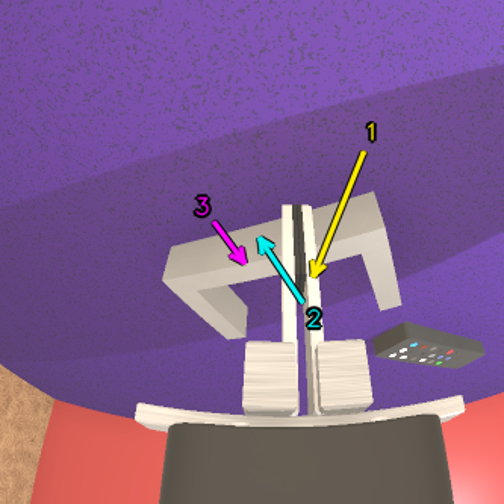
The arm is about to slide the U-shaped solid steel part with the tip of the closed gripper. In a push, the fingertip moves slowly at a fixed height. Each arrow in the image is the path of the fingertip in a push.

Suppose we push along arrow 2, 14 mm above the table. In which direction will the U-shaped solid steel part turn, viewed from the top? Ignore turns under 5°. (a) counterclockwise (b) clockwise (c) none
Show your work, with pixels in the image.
The push goes from (301, 301) to (260, 239).
In the image, it goes mostly up.
The center of mass is at (281, 270).
The push's line passes through the center of mass.
Pushing up, through the center of mass, slides it with almost no turn.
Answer: c
